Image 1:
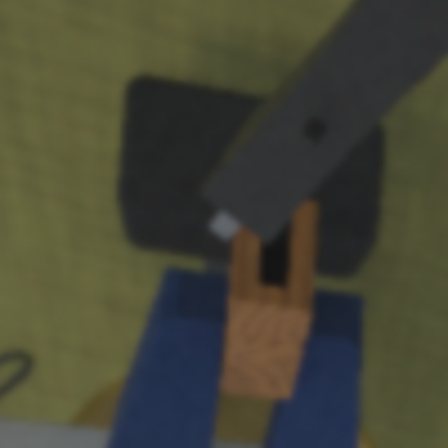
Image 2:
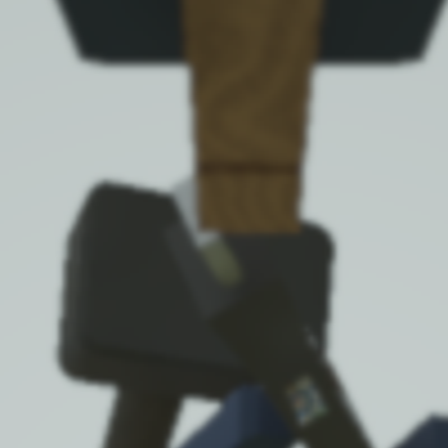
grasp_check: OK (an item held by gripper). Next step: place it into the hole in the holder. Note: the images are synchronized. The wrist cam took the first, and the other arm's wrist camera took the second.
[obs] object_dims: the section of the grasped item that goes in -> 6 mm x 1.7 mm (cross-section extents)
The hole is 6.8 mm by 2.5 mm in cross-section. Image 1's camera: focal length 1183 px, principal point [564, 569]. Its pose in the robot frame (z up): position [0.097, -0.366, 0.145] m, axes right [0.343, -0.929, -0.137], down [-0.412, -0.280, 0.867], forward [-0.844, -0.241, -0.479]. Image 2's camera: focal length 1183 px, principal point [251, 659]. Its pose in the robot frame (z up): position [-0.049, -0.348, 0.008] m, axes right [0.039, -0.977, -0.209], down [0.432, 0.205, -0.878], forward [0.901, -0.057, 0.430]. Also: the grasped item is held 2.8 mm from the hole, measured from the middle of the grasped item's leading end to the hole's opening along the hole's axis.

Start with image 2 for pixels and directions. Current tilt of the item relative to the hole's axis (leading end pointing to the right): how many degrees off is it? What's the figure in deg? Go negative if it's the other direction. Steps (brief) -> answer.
Leading end at [193, 210]
30 mm back along its center line: [303, 386]
If it were straight, that would be at [205, 394]
The difference has a component of 97.4 px to the right
At about 10.47 px/mm, that's 97.4 / 10.47 = 9.3 mm
Its rear end leans asin(9.3 / 30) = 18° that way, so its leading end points to the left
Final answer: -18
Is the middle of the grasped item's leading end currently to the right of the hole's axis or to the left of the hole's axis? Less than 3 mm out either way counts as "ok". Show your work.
Leading end at [193, 210], hole at [248, 163]
Gap along the axis ≈ 2.8 mm
Pushed straight in, it lands at [192, 186]
Its miss has a component of 56.7 px to the left
Scale that way ≈ 14.46 px/mm
Offset = 56.7 / 14.46 = 3.9 mm
Final answer: Left
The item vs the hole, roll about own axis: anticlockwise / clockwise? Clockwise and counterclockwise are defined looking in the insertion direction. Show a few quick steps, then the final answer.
Across its leading end, its midline runs from [183, 216] to [204, 204]
Matched to the hole, that would run from [182, 212] to [205, 208]
So it's rolled about 24° clockwise
Final answer: Clockwise
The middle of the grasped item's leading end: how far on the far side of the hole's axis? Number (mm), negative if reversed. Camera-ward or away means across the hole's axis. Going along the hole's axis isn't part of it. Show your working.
Leading end at [193, 210], hole at [248, 163]
Gap along the axis ≈ 2.8 mm
Pushed straight in, it lands at [192, 186]
Its miss has a component of 22.3 px nearer to the camera
Scale that way ≈ 12.83 px/mm
Offset = 22.3 / 12.83 = 1.7 mm
Final answer: -1.7
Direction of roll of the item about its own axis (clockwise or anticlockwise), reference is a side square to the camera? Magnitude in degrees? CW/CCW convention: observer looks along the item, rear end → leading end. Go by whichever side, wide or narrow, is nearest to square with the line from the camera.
5° anticlockwise
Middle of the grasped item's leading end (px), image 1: [233, 210]
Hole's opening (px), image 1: [275, 250]
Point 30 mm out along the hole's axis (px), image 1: [308, 44]
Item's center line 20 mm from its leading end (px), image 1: [331, 99]
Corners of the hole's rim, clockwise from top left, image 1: [263, 213], [291, 218], [287, 287], [258, 283]
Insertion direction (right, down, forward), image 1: [-0.30, 0.20, 0.93]
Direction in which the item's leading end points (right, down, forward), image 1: [-0.58, 0.16, 0.80]
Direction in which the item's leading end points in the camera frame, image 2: [-0.30, -0.20, -0.93]
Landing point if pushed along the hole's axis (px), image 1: [231, 225]
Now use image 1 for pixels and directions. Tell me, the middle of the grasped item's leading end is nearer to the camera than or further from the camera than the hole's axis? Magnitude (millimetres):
1.7 mm further
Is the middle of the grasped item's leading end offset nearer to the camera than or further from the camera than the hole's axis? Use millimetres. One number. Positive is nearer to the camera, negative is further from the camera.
-1.7
